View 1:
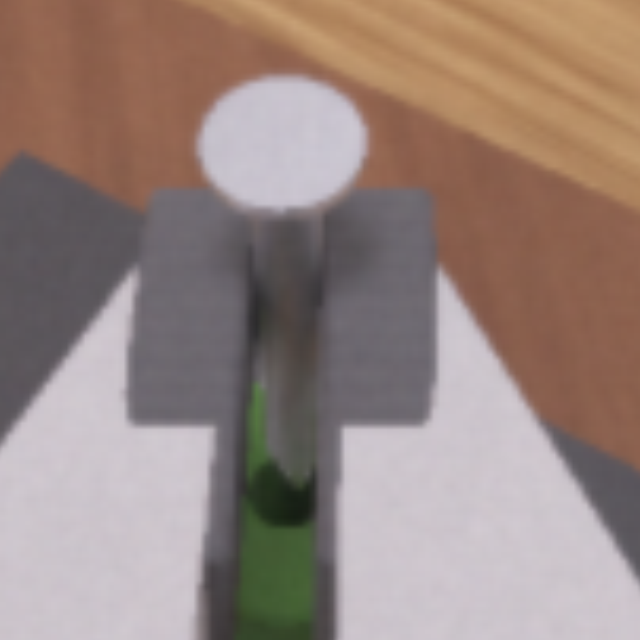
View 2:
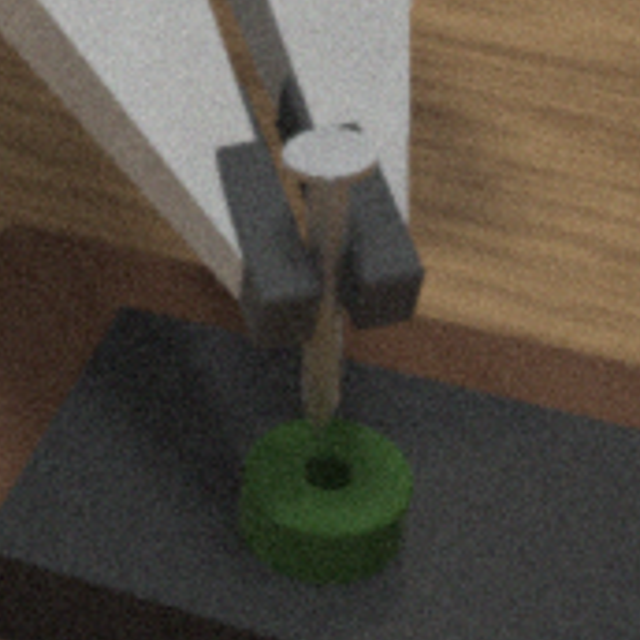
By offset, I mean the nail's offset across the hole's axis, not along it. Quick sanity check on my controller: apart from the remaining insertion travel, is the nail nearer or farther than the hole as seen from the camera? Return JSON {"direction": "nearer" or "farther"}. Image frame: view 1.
{"direction": "nearer"}
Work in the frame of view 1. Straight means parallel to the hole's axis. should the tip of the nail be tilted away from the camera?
no
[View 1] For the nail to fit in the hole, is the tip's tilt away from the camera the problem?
Yes
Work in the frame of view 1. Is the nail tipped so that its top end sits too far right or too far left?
right
